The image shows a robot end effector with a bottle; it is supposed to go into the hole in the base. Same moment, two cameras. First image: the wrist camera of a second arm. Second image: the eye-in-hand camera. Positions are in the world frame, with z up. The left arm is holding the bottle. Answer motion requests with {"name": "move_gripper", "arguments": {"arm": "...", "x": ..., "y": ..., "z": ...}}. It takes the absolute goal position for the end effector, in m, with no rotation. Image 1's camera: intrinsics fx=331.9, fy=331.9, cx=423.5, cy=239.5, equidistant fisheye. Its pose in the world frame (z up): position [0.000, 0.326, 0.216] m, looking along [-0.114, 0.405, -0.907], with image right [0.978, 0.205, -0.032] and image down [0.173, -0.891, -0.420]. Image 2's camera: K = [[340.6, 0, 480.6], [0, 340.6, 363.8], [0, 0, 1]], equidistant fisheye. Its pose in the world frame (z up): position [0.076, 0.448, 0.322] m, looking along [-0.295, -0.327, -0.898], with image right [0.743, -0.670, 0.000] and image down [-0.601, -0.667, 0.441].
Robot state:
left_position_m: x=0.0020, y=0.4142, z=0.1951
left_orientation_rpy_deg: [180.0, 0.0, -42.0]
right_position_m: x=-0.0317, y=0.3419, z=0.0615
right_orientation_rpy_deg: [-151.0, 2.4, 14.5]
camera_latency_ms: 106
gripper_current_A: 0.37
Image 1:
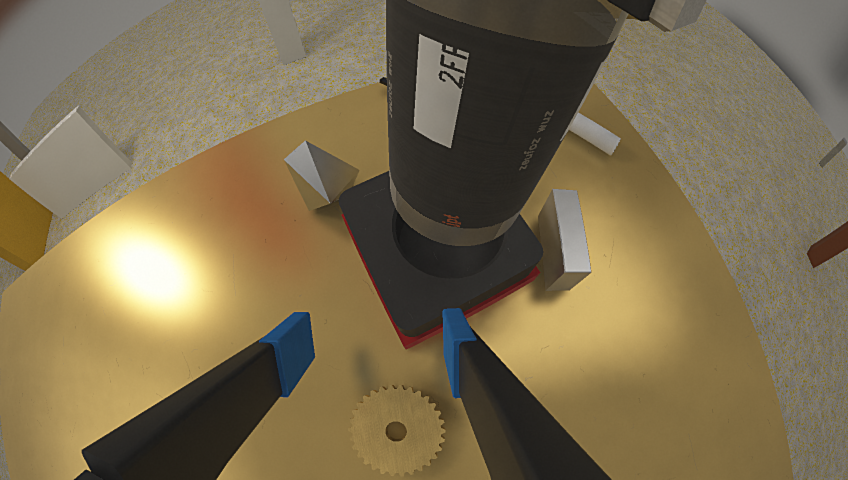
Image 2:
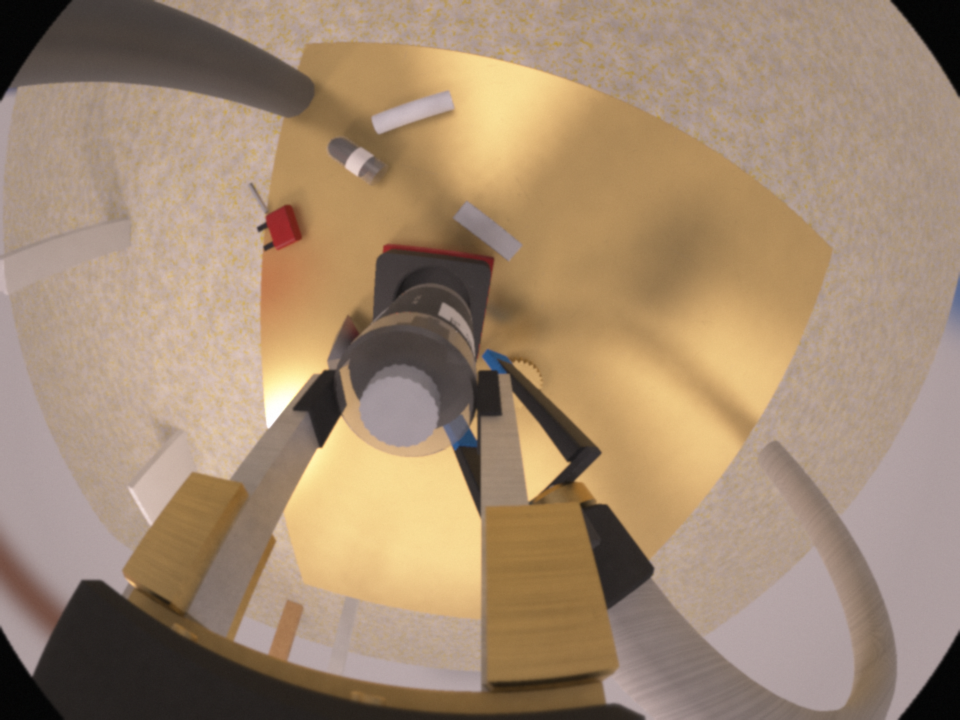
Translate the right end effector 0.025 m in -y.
{"name": "move_gripper", "arguments": {"arm": "right", "x": -0.0317, "y": 0.3169, "z": 0.0615}}
